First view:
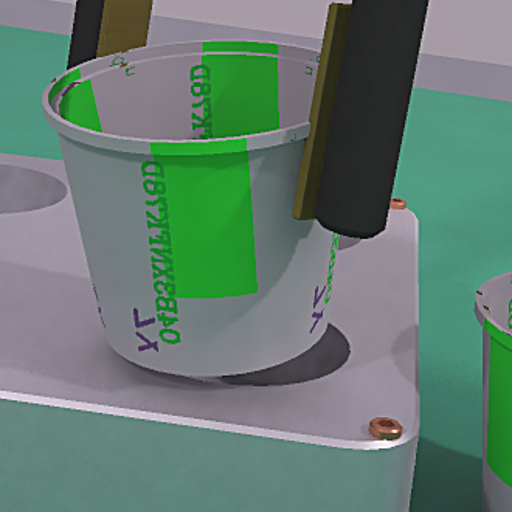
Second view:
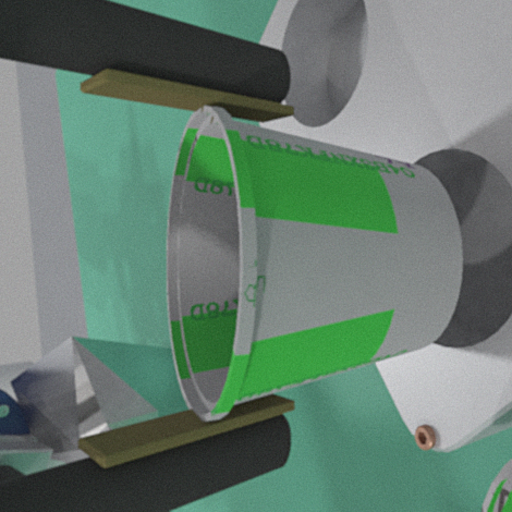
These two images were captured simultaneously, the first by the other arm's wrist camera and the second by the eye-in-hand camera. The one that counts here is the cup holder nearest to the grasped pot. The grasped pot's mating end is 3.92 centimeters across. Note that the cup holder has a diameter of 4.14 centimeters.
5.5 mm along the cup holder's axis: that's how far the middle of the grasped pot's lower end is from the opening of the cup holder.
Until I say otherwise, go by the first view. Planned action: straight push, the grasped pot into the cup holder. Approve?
Not yet. Tilt the grasped pot's rear end 7° to the right and 7° away from the viewer, pivoting on its leading end. Move the grasped pot 3.7 mm to the right and 6.0 mm away from the viewer. Then slide it straight in.
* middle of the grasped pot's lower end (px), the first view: [215, 318]
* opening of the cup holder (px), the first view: [234, 336]
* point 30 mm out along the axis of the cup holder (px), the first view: [250, 175]
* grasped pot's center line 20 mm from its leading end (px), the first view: [209, 213]
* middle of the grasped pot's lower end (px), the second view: [402, 256]
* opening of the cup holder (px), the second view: [444, 247]
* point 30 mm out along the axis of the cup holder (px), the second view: [327, 251]
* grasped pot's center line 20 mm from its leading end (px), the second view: [316, 257]
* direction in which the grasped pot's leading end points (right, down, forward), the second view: [0.85, 0.02, 0.52]
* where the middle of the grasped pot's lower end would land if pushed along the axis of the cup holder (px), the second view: [420, 255]
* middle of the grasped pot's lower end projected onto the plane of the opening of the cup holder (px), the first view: [213, 347]
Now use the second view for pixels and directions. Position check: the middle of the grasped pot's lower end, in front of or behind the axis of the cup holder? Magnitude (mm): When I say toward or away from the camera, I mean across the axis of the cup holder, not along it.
behind, 6.9 mm
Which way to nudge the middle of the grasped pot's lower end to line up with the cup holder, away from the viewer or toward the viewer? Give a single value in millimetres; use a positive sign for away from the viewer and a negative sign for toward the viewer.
-6.9
